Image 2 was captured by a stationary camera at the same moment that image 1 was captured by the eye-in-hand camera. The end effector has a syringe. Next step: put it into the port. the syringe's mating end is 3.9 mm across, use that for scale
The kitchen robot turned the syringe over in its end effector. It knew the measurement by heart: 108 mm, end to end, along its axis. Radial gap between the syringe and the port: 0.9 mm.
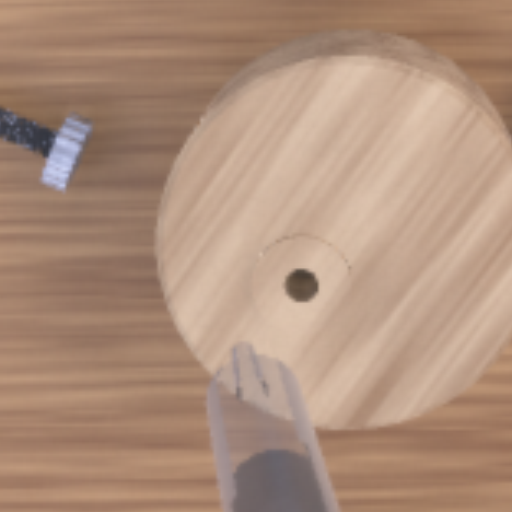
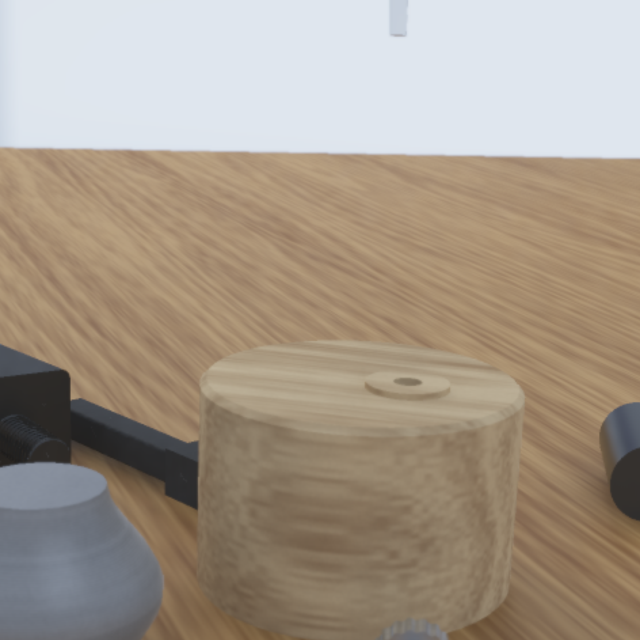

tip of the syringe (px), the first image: (243, 352)
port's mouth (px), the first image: (301, 285)
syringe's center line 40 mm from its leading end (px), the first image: (269, 464)
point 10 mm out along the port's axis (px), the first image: (299, 301)
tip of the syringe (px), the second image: (397, 35)
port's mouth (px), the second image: (407, 381)
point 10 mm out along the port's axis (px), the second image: (410, 332)
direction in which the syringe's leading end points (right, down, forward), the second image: [-0.03, 0.99, 0.14]
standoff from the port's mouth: 66.1 mm
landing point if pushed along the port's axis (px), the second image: (379, 391)
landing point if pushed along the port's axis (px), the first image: (271, 238)
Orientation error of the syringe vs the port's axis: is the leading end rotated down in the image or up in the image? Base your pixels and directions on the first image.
up
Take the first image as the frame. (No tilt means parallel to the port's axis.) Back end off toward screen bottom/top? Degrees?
Toward screen bottom, 2°
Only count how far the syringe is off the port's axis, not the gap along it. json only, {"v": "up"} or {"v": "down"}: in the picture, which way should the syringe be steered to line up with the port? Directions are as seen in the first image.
{"v": "down"}
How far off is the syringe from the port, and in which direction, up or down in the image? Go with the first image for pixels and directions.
8.3 mm up
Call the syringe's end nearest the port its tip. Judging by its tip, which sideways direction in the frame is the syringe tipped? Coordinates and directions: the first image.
Left
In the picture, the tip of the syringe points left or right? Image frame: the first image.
left
